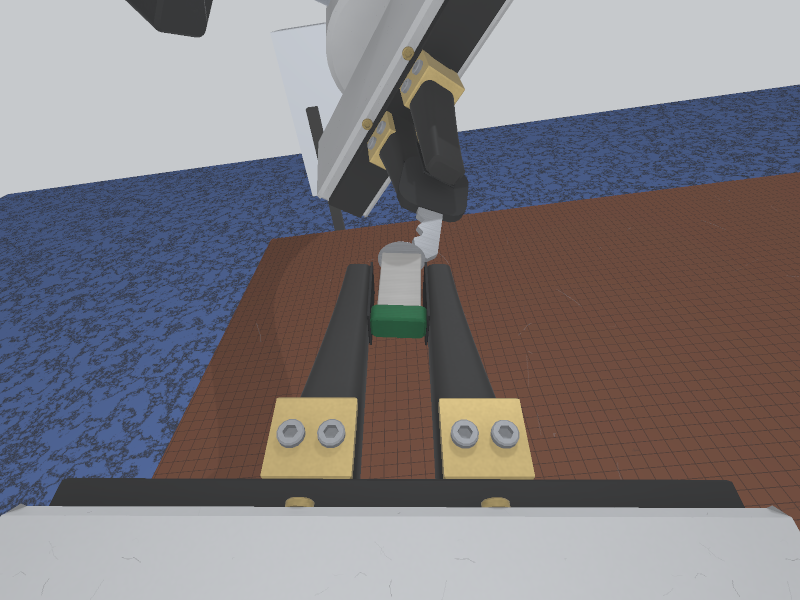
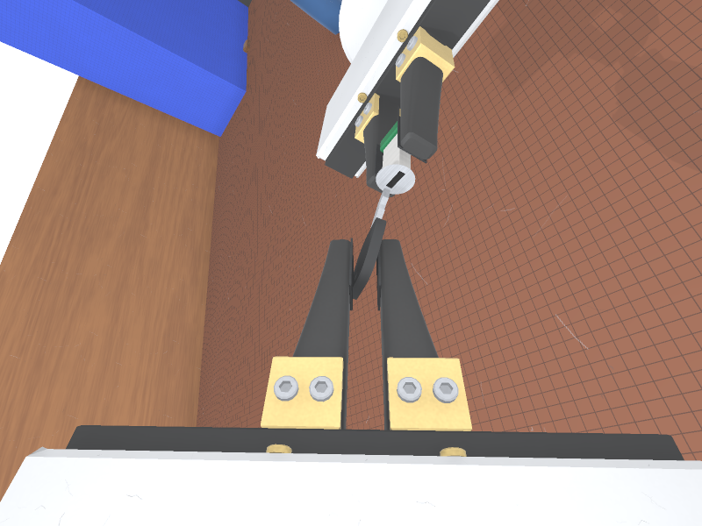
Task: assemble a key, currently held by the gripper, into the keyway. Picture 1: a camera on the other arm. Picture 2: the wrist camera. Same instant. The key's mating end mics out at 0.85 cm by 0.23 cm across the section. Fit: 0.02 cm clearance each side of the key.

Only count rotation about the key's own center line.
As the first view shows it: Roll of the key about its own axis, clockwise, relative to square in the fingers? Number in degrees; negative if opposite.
-16

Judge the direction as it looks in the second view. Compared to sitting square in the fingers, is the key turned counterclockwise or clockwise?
Clockwise

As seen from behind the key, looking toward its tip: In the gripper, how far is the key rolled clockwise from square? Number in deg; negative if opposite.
16

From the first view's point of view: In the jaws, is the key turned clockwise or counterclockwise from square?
Counterclockwise
